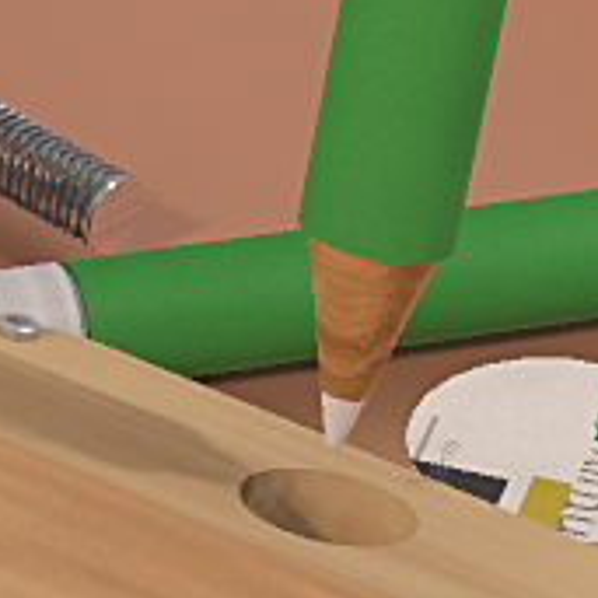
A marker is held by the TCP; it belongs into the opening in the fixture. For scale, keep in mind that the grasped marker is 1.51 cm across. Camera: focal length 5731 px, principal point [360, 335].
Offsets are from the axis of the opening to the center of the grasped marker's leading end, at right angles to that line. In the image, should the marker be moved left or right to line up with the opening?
Right
